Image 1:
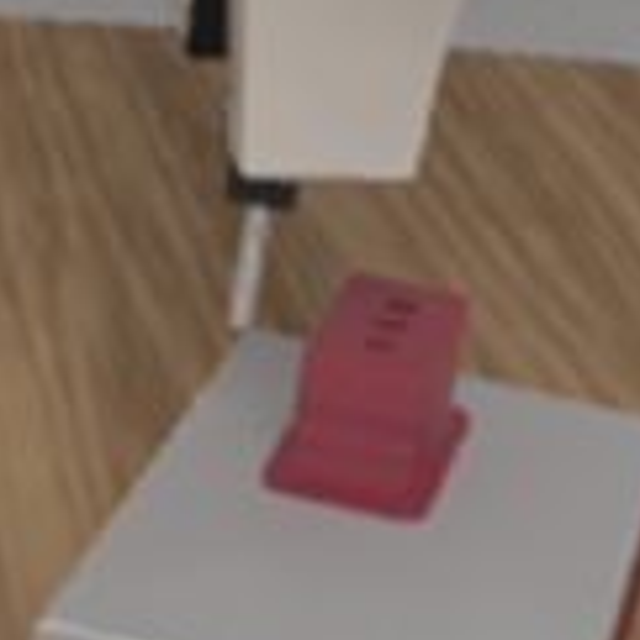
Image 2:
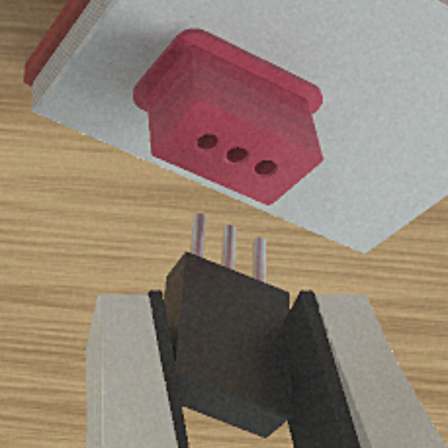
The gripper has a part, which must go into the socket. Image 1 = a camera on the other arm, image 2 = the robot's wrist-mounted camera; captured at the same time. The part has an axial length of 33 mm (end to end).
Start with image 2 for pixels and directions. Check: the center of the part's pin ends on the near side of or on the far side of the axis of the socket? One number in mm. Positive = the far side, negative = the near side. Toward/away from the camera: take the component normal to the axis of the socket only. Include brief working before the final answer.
Image 2: tip at (229, 229), socket at (236, 156)
Image 1: tip at (242, 313), socket at (389, 322)
Let g be the gap along the axis, d the offset away from image 2's camera, and s the offset to the right in image 2
s ≈ -2.6 mm
In image 2 it looks 11.0 mm out along the axis: 0.71 g + 0.71 d + 0.01 s = 11.0
In image 1 it looks -1.3 mm out along the axis: 0.93 g - 0.22 d - 0.3 s = -1.3
Solving: g = 1.2 mm, d = 14.4 mm
Answer: 14.4
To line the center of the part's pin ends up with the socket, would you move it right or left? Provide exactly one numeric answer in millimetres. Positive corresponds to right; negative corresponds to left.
2.6
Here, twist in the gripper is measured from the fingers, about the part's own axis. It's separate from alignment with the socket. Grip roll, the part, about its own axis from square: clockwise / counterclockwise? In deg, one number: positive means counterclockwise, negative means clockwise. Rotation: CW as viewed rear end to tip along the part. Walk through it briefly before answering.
Across its tip, its midline runs from (194, 215) to (264, 244)
Square in the fingers, that would run from (190, 223) to (269, 236)
So it's rolled about 17° clockwise
Answer: -17
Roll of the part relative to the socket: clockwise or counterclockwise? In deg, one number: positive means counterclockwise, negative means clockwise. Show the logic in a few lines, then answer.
Across its tip, its midline runs from (194, 215) to (264, 244)
Matched to the socket, that would run from (197, 211) to (261, 247)
So it's rolled about 9° counterclockwise
Answer: 9
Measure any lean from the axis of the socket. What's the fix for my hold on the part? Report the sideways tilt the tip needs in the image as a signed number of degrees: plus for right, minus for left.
-7°
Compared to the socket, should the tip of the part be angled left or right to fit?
Left.
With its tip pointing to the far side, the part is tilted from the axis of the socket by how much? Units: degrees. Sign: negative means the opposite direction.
7
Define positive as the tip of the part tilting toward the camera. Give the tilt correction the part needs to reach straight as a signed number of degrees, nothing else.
7
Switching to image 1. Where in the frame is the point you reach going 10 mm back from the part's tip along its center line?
(260, 205)
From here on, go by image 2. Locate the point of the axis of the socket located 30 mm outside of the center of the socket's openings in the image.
(266, 330)
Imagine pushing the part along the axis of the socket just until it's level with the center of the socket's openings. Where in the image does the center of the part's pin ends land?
(228, 224)
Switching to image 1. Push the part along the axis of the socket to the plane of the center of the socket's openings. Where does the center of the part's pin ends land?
(240, 325)
